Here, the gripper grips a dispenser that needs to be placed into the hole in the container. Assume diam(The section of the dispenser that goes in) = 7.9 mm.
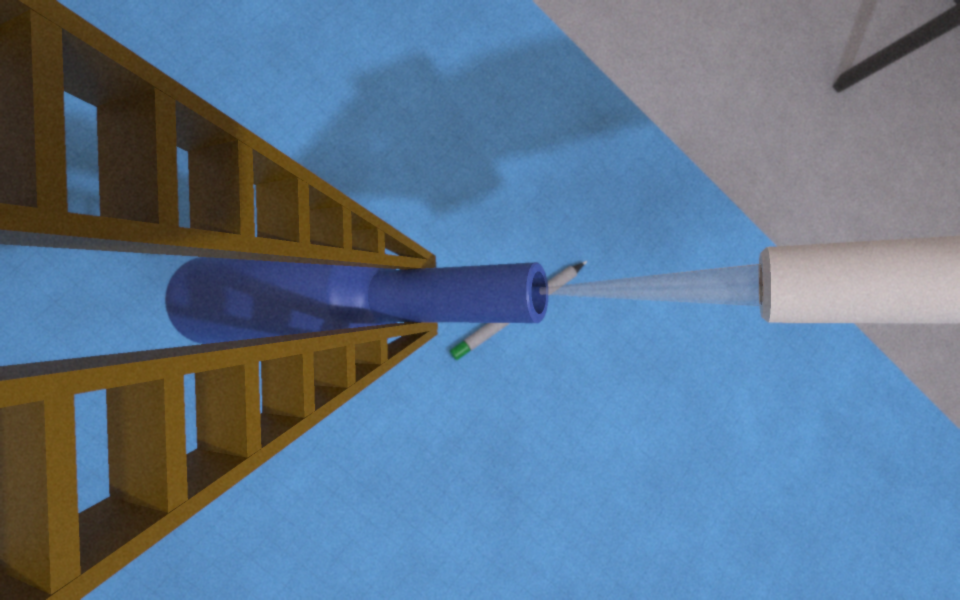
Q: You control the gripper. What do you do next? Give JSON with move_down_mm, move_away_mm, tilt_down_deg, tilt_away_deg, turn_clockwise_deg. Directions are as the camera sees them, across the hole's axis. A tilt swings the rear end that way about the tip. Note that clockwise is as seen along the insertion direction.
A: {"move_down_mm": 0.4, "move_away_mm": -0.6, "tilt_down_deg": 0, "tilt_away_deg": 0, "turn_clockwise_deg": 0}

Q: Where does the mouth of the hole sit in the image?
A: x=539, y=292

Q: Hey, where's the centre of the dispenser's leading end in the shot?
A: x=540, y=290

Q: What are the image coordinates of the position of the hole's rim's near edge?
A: x=531, y=292

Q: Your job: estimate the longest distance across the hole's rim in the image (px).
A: 43

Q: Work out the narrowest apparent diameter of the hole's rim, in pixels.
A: 15

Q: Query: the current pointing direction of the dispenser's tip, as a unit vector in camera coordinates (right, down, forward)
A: [-0.89, 0.02, 0.46]

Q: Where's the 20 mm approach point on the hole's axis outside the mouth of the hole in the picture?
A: x=630, y=290

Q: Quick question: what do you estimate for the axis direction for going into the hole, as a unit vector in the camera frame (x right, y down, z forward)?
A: [-0.89, 0.01, 0.46]

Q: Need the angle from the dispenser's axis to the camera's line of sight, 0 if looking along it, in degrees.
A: 70

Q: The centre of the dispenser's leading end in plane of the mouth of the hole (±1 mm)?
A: yes

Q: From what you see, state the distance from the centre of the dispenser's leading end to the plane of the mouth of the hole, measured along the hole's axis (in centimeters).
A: 0.0

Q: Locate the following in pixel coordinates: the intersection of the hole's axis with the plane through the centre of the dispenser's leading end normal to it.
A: x=539, y=292

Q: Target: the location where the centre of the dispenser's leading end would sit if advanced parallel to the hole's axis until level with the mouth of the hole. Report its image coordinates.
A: x=540, y=290

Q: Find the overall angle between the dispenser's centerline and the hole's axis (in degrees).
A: 0
